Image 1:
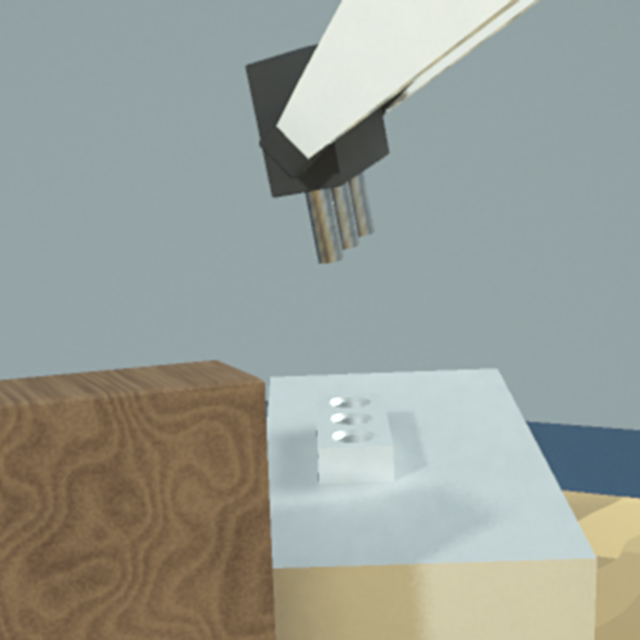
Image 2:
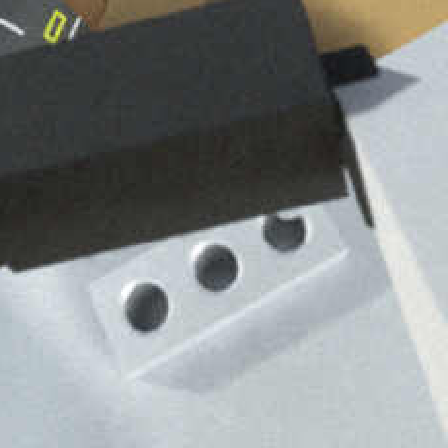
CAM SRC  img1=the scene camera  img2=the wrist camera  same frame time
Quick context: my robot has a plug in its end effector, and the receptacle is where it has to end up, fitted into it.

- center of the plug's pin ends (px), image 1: (347, 246)
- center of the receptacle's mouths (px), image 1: (352, 418)
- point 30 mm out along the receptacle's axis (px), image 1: (348, 265)
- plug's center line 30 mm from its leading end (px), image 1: (316, 84)
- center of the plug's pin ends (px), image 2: (191, 221)
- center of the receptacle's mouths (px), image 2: (215, 267)
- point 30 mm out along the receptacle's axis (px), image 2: (192, 228)
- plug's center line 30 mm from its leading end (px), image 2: (136, 114)
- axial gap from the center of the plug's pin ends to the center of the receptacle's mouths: 33.4 mm
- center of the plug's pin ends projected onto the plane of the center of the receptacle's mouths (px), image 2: (217, 266)
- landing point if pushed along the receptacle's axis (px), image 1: (352, 418)
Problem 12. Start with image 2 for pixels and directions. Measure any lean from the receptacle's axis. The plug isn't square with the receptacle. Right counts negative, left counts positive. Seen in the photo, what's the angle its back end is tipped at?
4°
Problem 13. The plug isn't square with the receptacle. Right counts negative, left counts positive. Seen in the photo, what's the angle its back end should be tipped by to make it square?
-4°
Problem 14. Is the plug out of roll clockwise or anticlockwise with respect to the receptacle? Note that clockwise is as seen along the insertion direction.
clockwise
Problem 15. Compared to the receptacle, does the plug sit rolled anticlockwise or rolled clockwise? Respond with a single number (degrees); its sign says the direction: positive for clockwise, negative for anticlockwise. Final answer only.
16
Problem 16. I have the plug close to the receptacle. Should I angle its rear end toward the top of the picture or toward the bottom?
Bottom
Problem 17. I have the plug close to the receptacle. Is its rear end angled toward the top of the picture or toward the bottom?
Top
